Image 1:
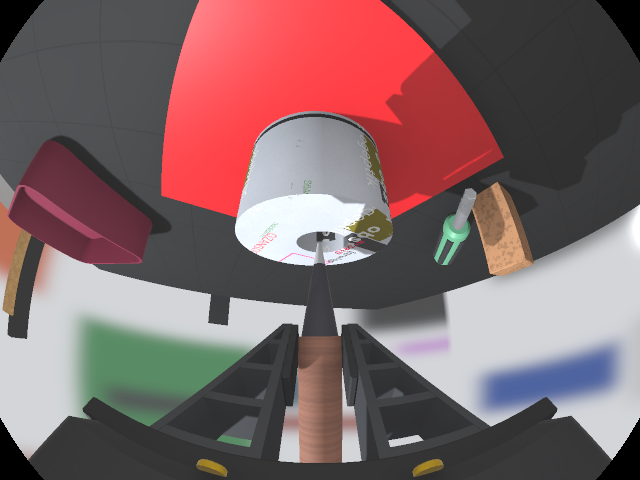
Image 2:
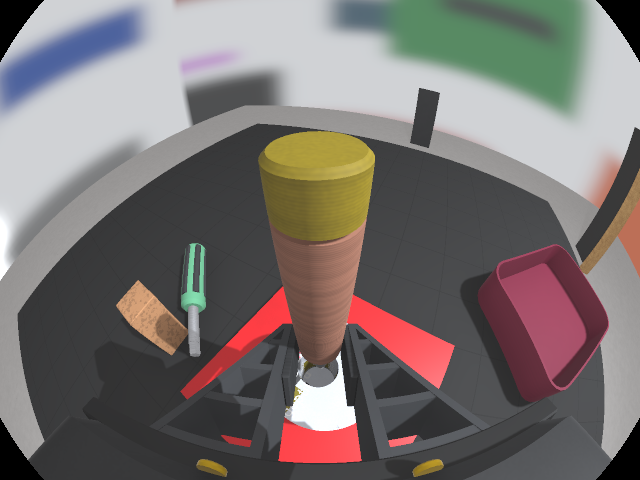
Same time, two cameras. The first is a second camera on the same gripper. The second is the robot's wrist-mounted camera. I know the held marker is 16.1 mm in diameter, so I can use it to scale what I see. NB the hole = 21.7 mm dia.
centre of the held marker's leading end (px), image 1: (319, 243)
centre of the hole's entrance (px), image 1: (322, 243)
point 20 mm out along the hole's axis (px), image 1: (322, 289)
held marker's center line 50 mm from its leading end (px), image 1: (320, 367)
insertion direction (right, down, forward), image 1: [0.00, -0.91, 0.42]
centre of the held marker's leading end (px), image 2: (320, 367)
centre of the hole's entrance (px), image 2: (318, 368)
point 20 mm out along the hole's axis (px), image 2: (317, 358)
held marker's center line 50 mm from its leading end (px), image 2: (319, 333)
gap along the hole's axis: 0.0002 m
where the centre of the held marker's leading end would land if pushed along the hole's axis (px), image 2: (320, 367)
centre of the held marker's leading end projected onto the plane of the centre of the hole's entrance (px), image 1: (319, 243)
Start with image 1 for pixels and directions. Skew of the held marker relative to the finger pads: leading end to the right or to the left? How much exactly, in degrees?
0°
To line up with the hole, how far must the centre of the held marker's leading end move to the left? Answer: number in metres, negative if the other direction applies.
-0.0012
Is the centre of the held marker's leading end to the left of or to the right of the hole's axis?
left
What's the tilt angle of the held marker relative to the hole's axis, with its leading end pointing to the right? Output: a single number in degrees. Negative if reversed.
0
